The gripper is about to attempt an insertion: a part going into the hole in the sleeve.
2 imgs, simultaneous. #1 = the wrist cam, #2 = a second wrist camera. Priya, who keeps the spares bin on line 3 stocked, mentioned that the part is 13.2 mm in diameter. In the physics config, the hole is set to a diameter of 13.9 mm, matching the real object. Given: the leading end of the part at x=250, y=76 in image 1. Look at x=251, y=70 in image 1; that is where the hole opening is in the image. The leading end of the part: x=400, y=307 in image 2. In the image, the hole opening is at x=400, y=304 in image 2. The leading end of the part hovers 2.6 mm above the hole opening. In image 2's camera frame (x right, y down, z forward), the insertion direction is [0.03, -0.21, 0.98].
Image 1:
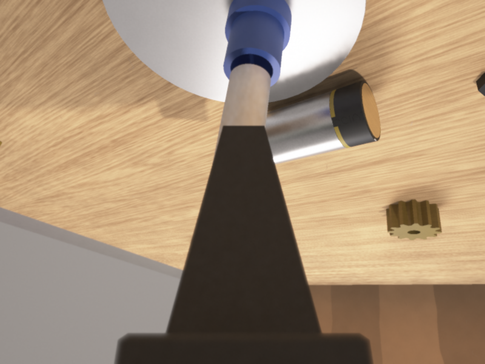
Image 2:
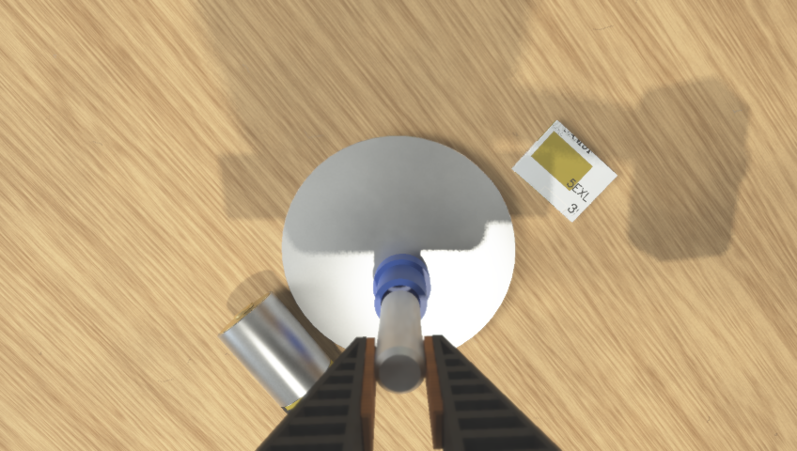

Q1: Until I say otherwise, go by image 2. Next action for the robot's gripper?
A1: It's lined up and straight, so slide it straight in.
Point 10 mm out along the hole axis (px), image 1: x=247, y=94
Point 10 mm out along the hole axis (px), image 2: x=399, y=316
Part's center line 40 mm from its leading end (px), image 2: x=399, y=368
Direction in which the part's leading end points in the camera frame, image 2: [0.01, -0.21, 0.98]
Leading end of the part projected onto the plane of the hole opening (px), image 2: x=400, y=304
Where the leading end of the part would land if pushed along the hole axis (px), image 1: x=251, y=70
